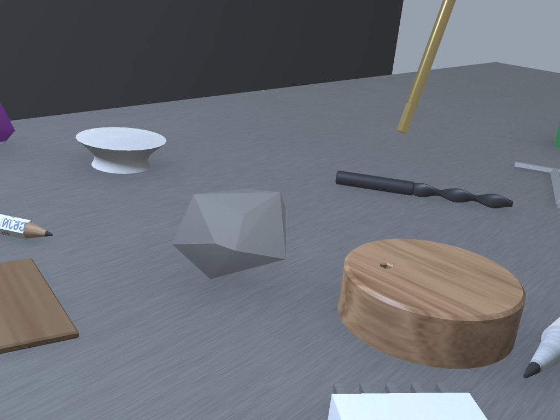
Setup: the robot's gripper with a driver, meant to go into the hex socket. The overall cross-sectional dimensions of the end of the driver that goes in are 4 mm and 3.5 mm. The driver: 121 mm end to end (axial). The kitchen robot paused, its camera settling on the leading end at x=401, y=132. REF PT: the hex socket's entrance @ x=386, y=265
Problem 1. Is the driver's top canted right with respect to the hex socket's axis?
yes

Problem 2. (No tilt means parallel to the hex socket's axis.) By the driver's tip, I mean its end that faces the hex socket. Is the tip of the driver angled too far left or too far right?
Too far left

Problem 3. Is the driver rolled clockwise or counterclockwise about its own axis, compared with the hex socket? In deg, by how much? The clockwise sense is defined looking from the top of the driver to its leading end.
Can't tell exactly from this view: somewhere between 29° clockwise and 10° counterclockwise. A closer look or another angle would help.

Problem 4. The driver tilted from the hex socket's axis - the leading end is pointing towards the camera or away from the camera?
towards

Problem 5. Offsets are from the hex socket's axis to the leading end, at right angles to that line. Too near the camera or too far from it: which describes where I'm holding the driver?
Too near the camera.

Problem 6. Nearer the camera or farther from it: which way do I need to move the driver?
Farther from it.

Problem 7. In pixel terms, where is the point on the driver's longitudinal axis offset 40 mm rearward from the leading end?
x=442, y=18

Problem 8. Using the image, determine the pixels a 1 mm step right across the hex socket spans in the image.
2.8

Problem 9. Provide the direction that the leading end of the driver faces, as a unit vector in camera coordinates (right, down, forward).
[-0.33, 0.94, 0.06]

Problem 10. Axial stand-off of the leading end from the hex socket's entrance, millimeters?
51.1 mm

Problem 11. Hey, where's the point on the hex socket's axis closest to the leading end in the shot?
x=409, y=130

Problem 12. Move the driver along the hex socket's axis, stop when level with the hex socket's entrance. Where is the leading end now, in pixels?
x=378, y=269
